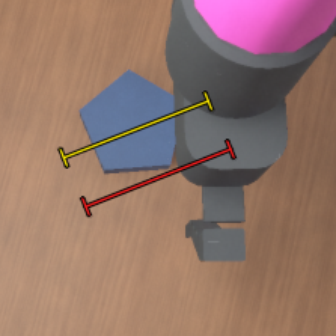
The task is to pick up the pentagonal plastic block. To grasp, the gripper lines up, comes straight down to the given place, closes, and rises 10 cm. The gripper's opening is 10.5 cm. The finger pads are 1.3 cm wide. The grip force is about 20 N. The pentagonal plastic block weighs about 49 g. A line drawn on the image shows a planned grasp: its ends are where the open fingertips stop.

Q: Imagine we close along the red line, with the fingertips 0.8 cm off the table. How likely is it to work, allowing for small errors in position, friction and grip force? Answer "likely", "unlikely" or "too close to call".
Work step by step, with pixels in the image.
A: Open fingertips: [85, 206] and [230, 149]
Way in: clear.
The fingers overlap it by 0.9 cm from their tips.
They only catch its edge, so the first finger pushes it aside.
Answer: unlikely
